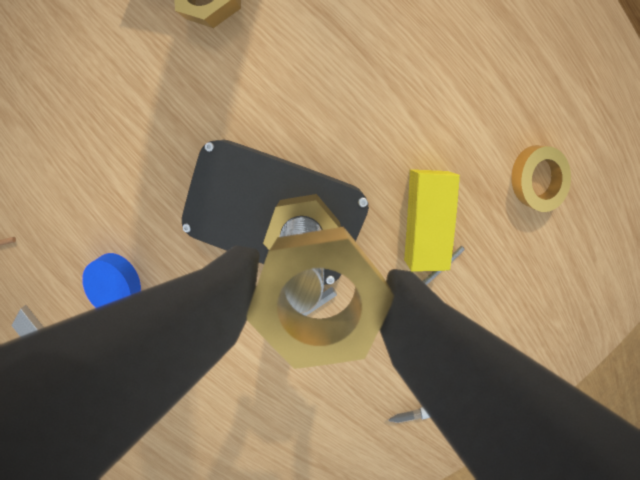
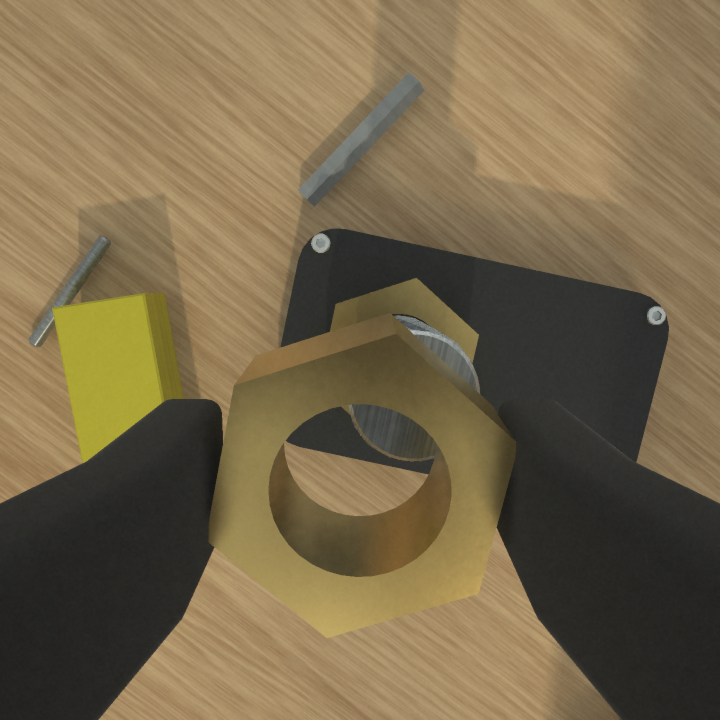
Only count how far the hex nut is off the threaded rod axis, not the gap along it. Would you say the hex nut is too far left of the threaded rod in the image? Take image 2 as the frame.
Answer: Yes
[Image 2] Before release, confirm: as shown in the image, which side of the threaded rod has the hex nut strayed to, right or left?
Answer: Left
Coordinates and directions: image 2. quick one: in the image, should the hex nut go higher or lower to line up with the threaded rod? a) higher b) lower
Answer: a
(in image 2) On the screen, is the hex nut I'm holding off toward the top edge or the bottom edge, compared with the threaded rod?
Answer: bottom
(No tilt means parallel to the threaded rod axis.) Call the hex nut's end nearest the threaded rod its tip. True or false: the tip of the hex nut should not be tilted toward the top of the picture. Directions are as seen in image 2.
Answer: True
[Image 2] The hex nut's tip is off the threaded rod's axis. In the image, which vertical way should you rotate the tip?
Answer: Down
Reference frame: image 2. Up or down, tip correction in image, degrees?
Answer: Down 6.0°
